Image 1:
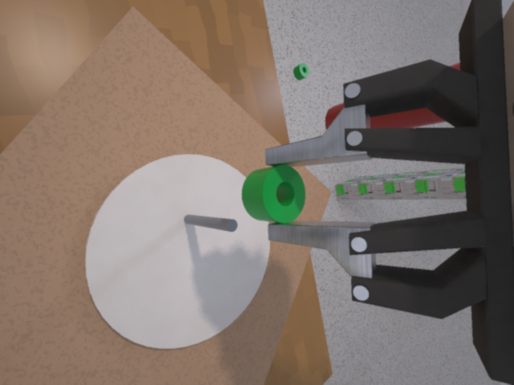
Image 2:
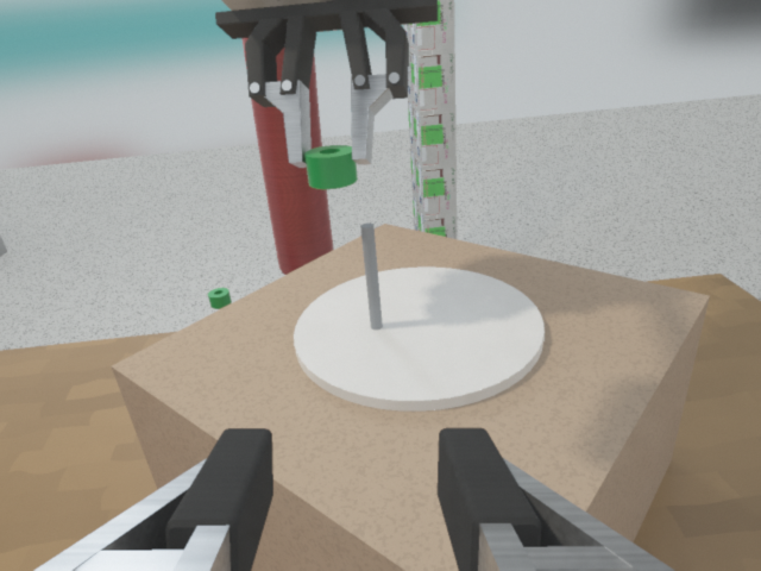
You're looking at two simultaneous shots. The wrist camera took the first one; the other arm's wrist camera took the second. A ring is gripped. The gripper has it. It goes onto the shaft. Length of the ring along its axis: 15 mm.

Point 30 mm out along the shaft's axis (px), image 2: (361, 163)
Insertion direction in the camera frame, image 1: [-0.59, 0.03, 0.81]
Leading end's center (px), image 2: (333, 182)
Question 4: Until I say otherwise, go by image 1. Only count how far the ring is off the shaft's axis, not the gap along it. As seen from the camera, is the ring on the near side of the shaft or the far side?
far
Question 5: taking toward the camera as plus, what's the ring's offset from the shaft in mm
-2.3 mm
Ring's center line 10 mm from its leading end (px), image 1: (277, 194)
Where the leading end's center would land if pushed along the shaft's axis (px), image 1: (237, 195)
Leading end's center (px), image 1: (262, 194)
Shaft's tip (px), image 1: (232, 225)
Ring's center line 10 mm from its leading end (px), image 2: (330, 161)
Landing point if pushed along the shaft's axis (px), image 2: (338, 223)
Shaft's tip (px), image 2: (367, 225)
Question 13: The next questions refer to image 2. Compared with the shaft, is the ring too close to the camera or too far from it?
Too far
